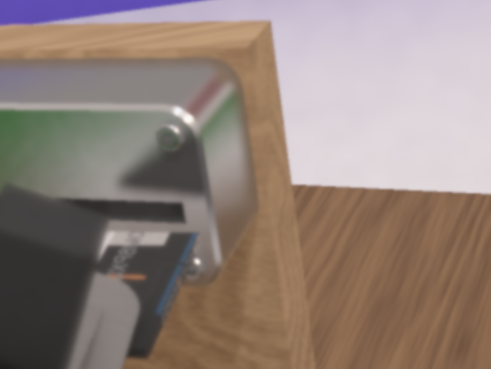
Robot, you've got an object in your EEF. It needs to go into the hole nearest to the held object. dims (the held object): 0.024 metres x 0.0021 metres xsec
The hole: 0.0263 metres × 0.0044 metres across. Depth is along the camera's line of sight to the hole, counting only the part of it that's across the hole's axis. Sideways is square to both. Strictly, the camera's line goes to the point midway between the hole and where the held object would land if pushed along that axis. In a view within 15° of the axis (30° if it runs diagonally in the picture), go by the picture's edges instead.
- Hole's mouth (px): [119, 210]
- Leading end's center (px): [135, 236]
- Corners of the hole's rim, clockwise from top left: [54, 197], [182, 202], [186, 223], [59, 218]
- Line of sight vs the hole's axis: 38 degrees
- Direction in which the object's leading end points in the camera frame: [0.21, -0.42, 0.88]
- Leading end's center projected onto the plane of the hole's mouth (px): [154, 212]
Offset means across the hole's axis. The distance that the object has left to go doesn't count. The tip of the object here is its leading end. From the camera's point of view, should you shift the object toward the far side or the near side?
The far side
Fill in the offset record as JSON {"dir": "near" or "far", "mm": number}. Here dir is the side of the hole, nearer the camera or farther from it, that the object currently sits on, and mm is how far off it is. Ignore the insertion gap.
{"dir": "near", "mm": 4.9}
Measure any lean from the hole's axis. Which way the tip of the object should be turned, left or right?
It should be turned to the right.
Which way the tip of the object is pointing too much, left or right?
It points too much to the left.
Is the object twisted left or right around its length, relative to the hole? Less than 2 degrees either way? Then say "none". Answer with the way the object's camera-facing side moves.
none
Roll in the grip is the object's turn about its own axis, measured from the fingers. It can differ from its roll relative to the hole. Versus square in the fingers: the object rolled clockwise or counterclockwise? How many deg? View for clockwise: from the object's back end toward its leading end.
Counterclockwise, 23 degrees
